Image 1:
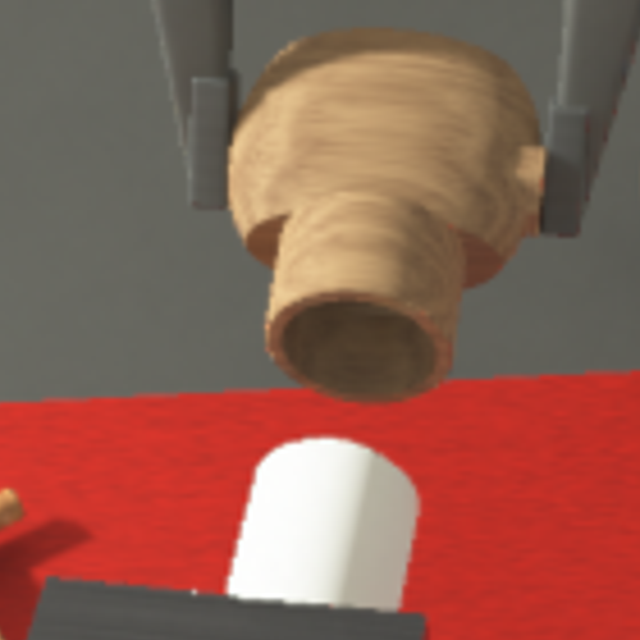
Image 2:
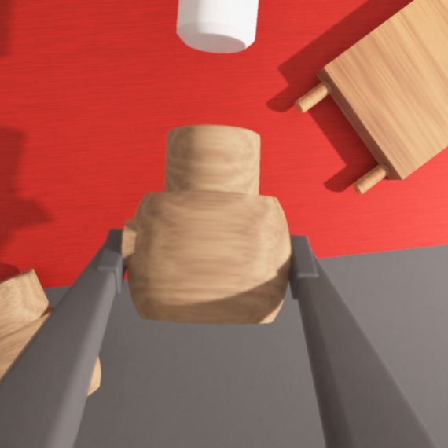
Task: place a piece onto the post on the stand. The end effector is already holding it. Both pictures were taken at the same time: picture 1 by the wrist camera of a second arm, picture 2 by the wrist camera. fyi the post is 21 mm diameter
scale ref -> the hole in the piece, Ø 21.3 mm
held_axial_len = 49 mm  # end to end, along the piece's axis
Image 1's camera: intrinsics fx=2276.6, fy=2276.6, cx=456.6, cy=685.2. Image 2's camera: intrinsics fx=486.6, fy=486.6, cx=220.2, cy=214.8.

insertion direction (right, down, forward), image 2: [0.09, -1.00, -0.04]
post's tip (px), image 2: [214, 43]
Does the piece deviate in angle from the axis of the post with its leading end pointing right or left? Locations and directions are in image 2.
left
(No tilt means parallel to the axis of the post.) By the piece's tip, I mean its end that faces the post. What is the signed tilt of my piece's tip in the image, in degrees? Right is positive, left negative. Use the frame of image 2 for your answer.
-3°
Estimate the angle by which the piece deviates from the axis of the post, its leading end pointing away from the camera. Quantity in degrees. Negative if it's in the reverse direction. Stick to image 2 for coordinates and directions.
6
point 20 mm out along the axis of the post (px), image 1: [366, 368]
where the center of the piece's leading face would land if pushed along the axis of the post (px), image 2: [221, 45]
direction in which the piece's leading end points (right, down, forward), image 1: [-0.10, 0.88, -0.47]
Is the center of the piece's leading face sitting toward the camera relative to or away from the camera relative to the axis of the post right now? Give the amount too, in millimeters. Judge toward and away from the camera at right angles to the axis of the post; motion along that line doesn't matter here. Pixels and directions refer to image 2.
1.4 mm away
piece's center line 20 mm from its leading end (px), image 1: [376, 233]
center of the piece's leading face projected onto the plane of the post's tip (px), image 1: [326, 488]
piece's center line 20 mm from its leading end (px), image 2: [210, 208]
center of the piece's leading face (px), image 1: [359, 349]
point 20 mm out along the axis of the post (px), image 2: [208, 118]
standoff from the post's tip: 24.5 mm
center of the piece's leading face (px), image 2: [213, 136]
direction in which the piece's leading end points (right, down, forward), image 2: [0.04, -1.00, 0.06]
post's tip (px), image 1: [340, 483]
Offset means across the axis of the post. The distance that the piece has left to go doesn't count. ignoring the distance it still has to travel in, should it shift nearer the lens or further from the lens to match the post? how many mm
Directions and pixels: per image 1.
nearer the lens, 1.7 mm
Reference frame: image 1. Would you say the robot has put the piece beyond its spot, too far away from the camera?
Yes
